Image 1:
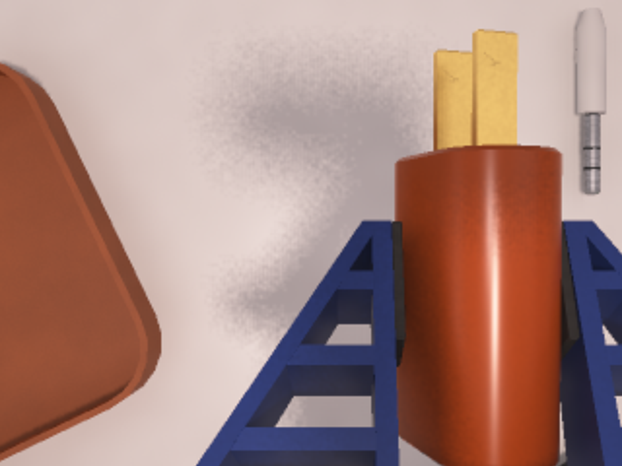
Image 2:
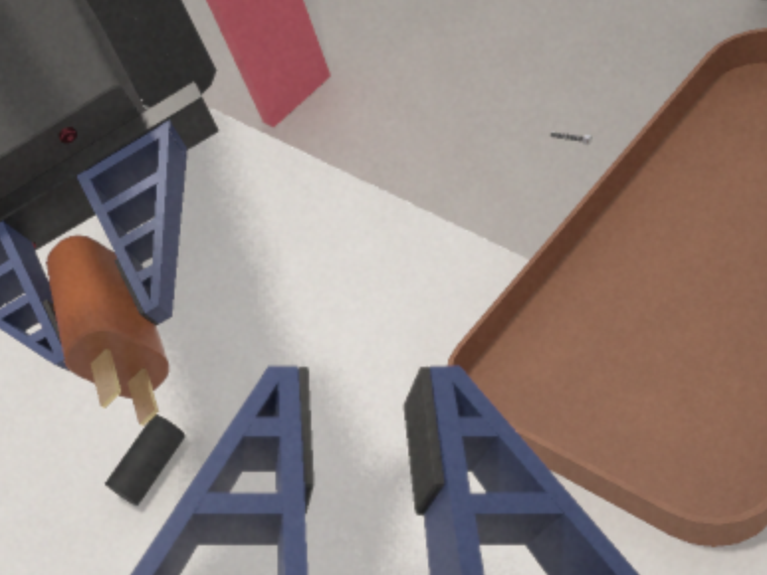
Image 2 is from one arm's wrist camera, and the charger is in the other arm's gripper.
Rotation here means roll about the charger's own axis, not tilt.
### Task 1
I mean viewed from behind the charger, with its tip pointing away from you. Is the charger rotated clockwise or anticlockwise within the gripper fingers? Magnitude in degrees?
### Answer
Clockwise, 19°
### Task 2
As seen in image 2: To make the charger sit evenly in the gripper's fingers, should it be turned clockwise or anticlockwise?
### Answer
Clockwise
